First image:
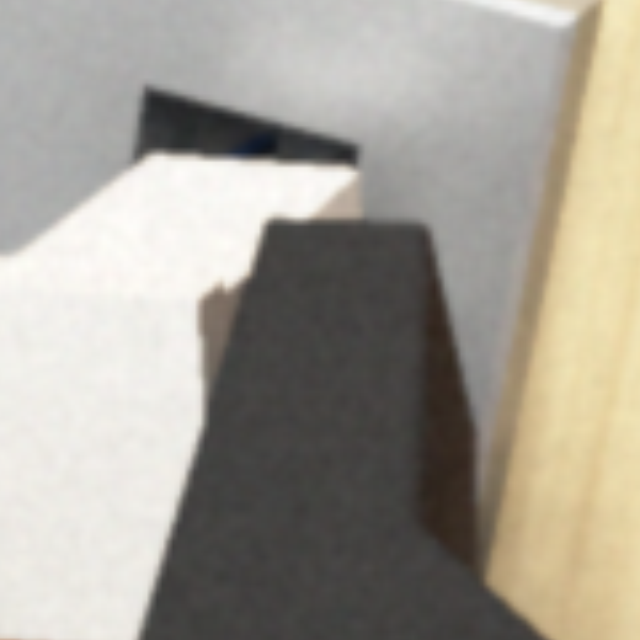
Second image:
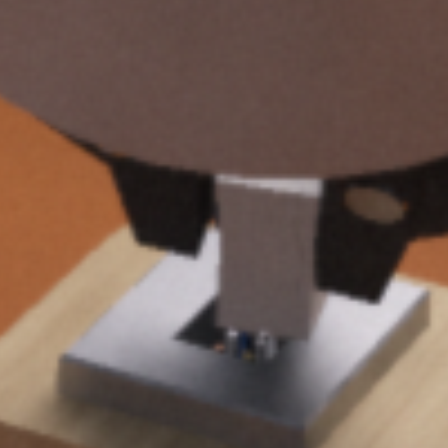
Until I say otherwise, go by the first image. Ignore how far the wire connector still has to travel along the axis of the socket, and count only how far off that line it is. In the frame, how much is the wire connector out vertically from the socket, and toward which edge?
0.6 mm, toward the bottom edge

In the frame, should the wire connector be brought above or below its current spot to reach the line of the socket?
Above

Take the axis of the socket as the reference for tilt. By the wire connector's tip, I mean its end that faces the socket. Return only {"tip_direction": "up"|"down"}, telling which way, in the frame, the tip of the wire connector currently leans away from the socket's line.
{"tip_direction": "up"}

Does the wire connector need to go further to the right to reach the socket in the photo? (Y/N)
N

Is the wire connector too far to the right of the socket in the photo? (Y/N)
Y

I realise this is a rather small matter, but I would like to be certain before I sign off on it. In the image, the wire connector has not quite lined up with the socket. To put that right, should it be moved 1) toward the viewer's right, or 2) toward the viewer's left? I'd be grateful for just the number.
2

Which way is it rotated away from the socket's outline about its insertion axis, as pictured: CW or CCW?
CCW

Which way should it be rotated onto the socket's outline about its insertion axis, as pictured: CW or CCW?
CW
